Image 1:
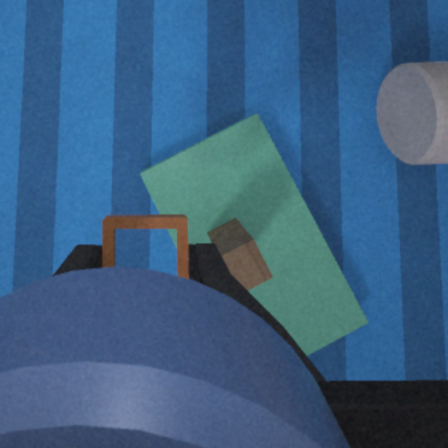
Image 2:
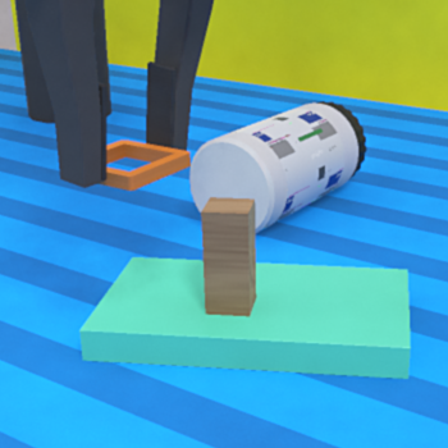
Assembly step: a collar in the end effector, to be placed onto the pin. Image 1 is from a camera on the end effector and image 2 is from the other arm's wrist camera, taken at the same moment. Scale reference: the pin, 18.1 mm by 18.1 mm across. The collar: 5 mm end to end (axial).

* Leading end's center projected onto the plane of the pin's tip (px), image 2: (132, 231)
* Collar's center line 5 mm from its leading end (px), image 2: (126, 157)
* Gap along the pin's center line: 22.3 mm
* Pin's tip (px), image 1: (245, 267)
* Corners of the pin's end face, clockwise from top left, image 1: (217, 258), (253, 239), (273, 277), (236, 296)
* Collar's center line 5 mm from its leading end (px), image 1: (145, 261)
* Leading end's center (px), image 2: (128, 171)
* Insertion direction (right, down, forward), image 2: [-0.01, 0.91, 0.42]
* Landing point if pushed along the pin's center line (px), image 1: (149, 240)
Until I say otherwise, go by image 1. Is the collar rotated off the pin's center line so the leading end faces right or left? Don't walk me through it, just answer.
Right
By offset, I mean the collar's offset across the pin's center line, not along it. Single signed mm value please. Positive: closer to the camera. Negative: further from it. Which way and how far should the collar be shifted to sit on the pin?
-21.2
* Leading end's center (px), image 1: (146, 257)
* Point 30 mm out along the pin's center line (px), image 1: (262, 297)
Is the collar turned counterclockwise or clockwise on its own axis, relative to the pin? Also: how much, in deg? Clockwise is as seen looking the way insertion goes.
Clockwise, 26.1°
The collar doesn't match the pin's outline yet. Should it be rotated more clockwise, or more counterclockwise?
It should be rotated more counterclockwise.
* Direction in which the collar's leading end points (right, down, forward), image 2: [0.01, 0.90, 0.44]
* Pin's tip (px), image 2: (228, 205)
